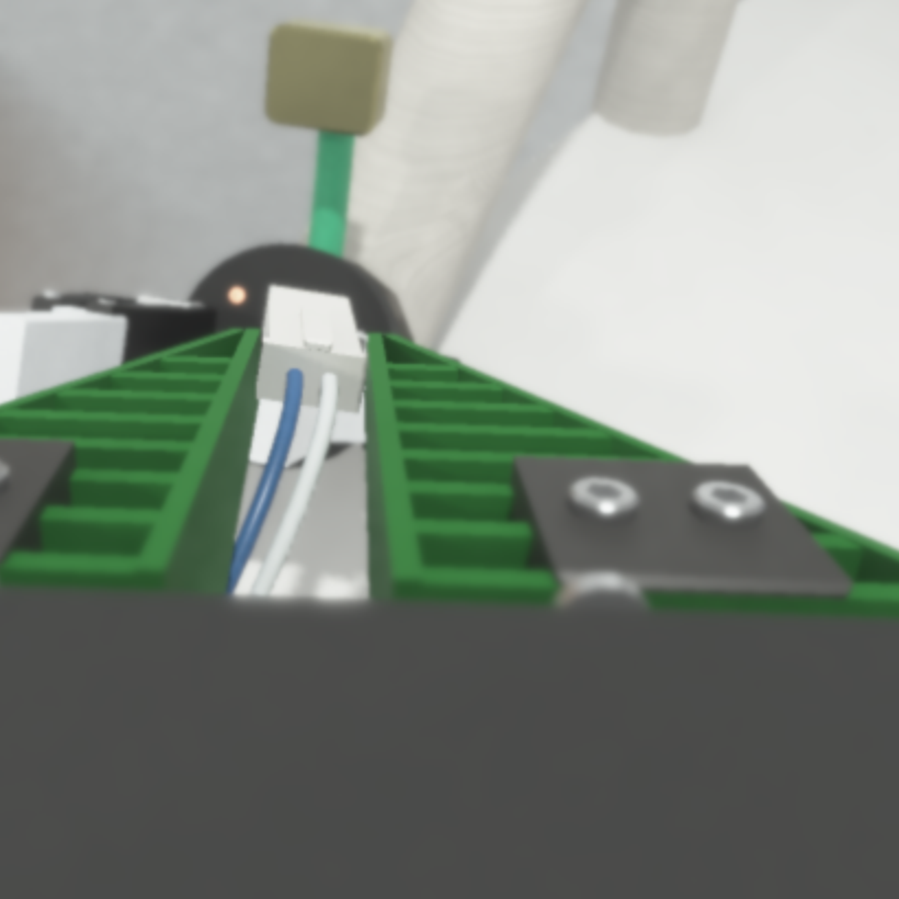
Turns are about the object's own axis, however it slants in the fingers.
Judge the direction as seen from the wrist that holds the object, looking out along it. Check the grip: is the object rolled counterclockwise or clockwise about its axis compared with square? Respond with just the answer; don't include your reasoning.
Clockwise

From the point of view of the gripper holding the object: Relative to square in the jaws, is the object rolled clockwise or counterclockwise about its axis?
Clockwise

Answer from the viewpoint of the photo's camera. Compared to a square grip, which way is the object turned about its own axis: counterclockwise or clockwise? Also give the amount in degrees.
Clockwise, 8.5°

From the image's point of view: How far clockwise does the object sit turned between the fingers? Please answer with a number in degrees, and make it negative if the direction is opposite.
8.5
